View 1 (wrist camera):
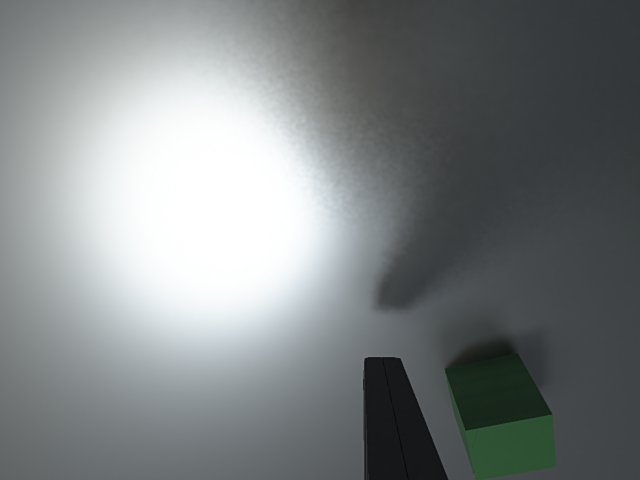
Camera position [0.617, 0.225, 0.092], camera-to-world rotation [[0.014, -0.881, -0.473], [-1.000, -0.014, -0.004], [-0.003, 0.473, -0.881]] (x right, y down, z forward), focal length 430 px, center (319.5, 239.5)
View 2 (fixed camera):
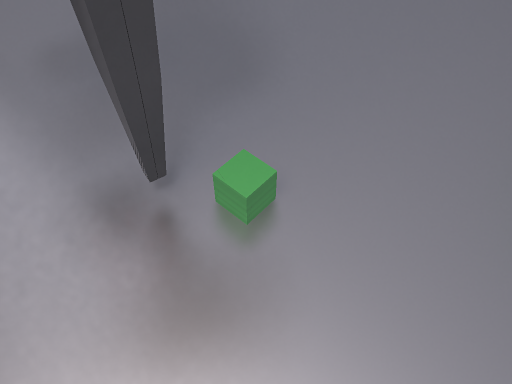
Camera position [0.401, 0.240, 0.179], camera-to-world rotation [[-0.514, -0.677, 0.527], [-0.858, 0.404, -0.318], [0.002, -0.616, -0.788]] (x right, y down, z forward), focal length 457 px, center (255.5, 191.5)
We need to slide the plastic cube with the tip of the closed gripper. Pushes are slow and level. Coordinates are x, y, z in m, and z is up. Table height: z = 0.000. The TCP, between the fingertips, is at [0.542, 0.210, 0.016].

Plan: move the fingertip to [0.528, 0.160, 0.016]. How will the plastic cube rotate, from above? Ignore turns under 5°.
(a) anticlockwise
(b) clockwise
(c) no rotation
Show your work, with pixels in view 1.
The push goes from [380, 364] to [568, 409].
In view 1, it goes mostly right.
The center of mass is at [497, 415]. Projected to the push's height, it's at [504, 431].
The push's line passes above the center of mass.
Pushing right, above the center of mass, turns it clockwise.
Answer: b

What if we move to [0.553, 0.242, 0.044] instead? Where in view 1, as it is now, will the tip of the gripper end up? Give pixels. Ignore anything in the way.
[217, 438]

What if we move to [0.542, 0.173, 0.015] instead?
[534, 365]
